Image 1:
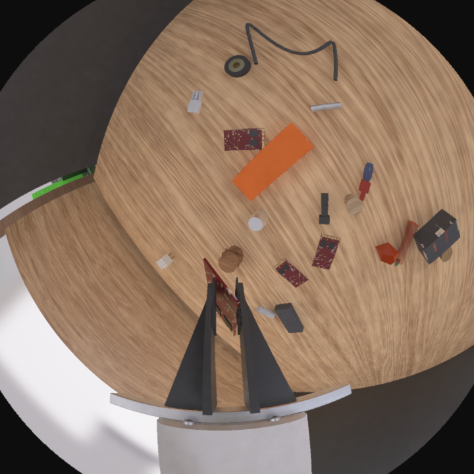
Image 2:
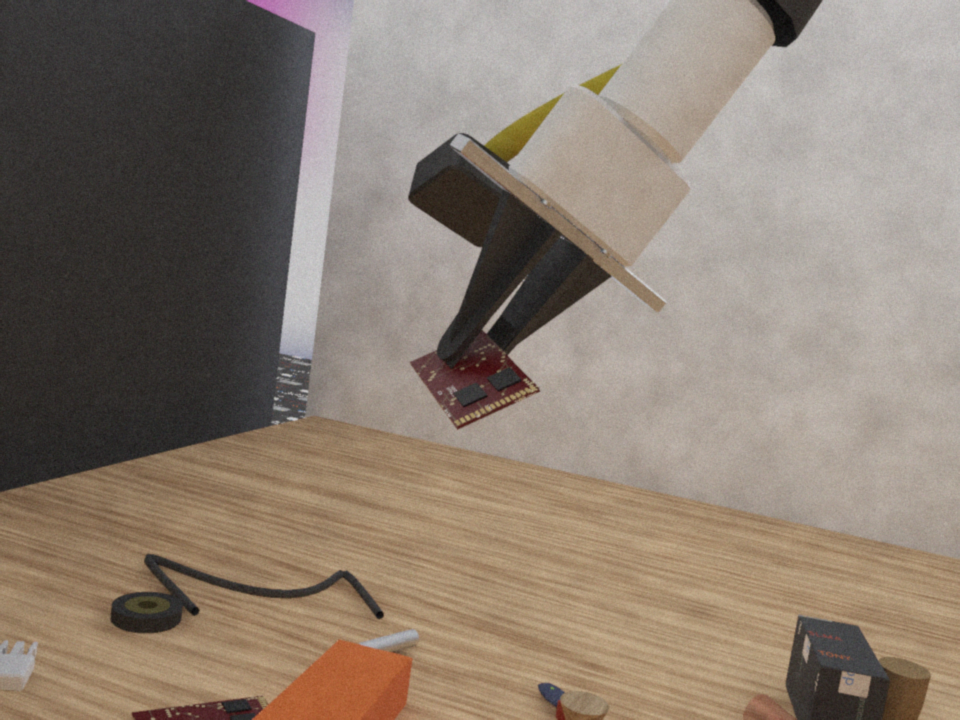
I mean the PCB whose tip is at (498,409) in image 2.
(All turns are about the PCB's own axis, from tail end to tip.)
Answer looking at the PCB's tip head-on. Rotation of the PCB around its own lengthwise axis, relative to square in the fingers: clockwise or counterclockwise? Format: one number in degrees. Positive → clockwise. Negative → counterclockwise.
32

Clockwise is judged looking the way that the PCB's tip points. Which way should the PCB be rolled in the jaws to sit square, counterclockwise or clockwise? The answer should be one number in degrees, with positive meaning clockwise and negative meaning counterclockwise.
32

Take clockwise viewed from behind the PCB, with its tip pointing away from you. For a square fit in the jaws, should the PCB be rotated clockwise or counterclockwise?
clockwise
